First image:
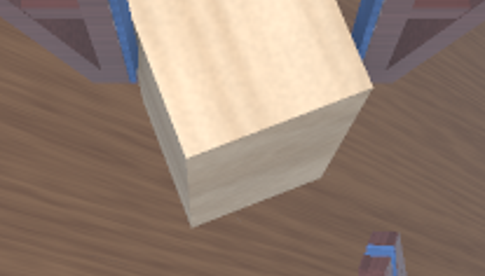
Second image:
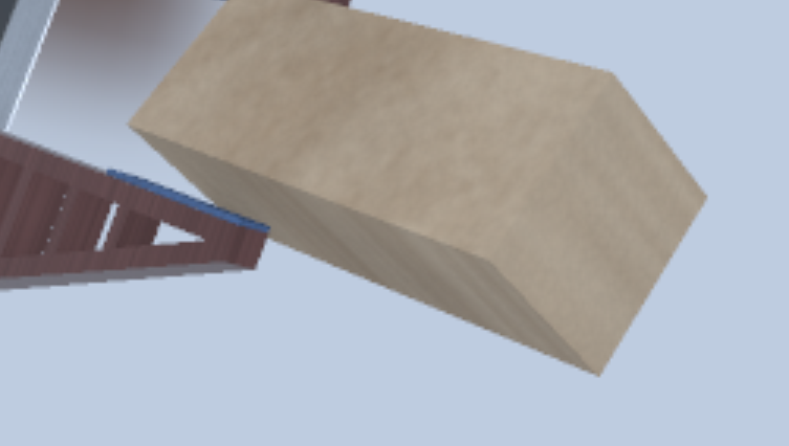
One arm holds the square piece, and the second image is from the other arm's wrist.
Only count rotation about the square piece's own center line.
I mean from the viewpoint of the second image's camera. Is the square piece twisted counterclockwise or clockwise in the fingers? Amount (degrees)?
21 deg clockwise

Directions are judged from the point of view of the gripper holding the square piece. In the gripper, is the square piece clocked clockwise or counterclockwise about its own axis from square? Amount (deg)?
21 deg counterclockwise

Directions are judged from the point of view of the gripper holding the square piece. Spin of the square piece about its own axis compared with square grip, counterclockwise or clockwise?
counterclockwise
